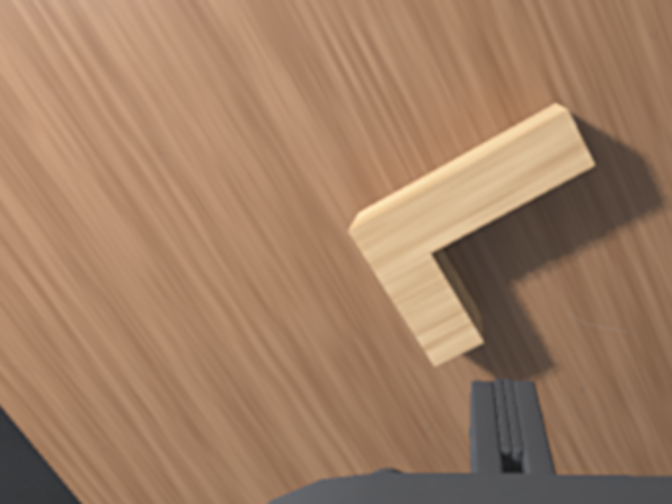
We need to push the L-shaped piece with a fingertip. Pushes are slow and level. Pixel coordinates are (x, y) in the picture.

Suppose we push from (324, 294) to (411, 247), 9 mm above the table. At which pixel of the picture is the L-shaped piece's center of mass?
(457, 226)

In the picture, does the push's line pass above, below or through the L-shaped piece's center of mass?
Through it

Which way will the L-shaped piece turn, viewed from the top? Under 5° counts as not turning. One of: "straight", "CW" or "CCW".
straight
